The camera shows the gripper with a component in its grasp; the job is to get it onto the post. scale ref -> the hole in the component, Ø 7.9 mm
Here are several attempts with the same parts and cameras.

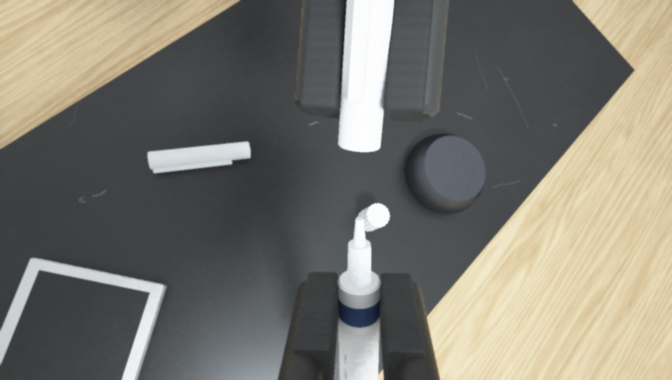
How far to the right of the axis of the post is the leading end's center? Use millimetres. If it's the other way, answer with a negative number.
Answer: 0

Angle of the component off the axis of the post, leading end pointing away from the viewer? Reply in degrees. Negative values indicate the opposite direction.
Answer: -4

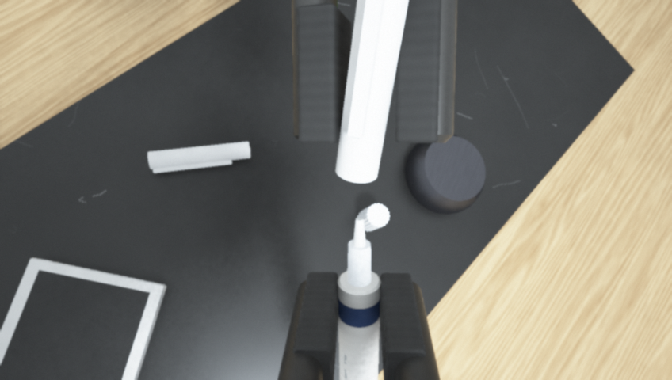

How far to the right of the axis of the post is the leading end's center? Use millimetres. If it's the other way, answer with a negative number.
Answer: -1

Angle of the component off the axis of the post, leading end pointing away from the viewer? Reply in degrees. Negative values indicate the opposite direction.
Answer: 3

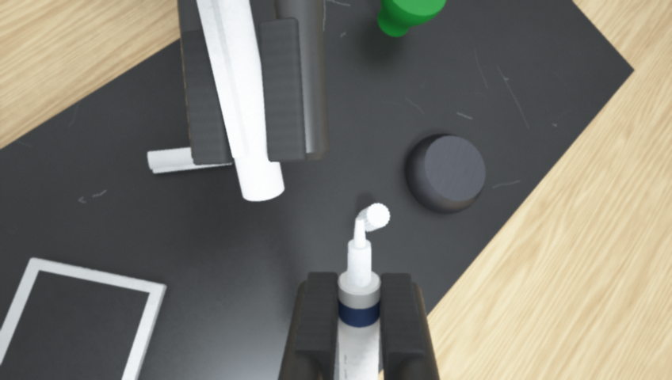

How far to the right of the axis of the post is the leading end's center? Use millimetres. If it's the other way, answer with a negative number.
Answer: -24

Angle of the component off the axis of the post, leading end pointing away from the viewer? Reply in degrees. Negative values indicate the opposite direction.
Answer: -2

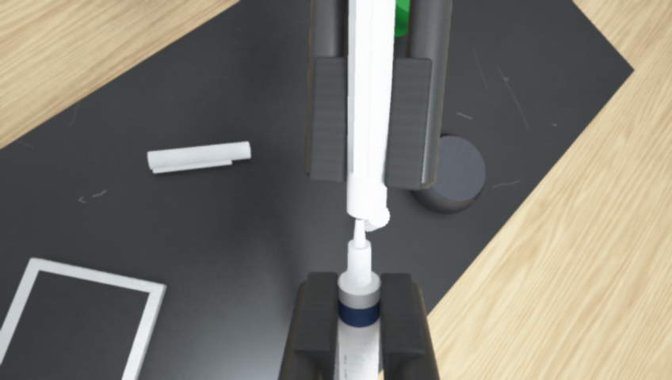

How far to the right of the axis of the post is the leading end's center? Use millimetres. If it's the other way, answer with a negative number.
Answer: 2

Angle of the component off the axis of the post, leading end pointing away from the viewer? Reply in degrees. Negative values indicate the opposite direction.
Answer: -4

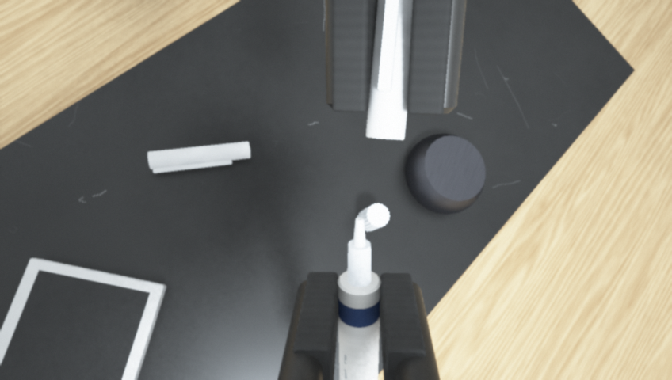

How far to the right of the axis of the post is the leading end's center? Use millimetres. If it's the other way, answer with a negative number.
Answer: 6

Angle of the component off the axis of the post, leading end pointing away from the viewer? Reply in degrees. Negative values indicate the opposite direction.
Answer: -18
